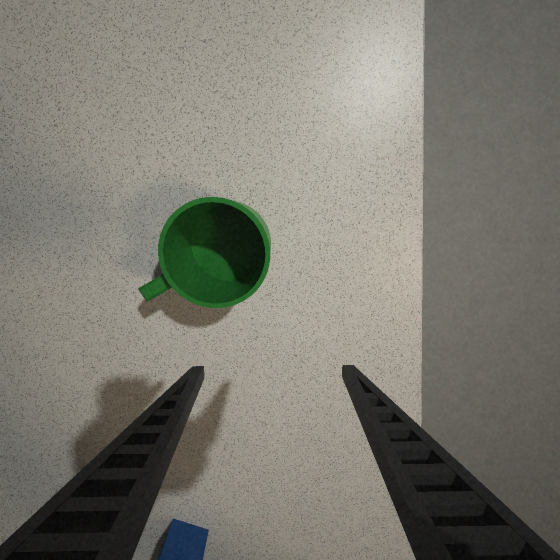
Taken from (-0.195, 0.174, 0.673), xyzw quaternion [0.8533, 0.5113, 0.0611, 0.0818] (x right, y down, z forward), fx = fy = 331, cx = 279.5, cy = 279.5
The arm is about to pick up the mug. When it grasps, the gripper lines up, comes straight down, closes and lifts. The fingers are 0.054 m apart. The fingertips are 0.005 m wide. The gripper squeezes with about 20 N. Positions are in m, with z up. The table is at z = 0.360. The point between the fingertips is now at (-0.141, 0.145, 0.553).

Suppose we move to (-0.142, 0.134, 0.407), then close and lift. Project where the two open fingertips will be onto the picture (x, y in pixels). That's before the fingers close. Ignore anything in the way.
(228, 291) and (293, 291)

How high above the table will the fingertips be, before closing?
0.047 m

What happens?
A finger hits the mug on the way in.
